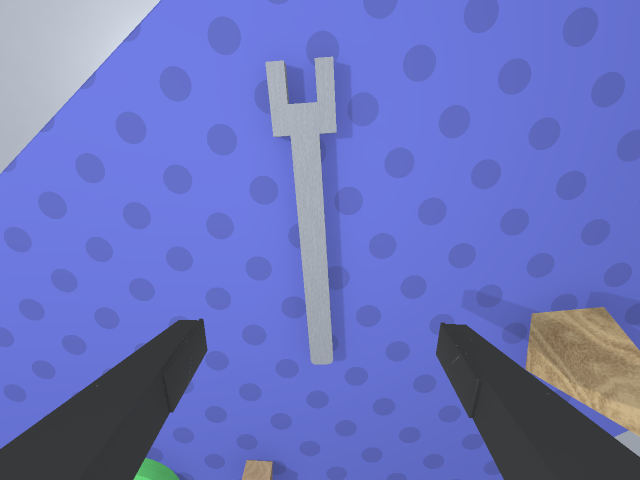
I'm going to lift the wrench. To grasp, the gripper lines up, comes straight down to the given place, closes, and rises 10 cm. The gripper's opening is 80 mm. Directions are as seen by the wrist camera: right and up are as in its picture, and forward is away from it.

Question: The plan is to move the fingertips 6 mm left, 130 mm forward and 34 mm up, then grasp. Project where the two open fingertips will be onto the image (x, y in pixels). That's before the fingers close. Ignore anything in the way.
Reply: (261, 238) and (364, 239)

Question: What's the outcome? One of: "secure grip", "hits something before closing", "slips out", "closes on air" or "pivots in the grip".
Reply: secure grip

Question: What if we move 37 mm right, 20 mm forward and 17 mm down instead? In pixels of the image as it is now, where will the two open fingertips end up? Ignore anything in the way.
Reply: (313, 359) and (508, 362)
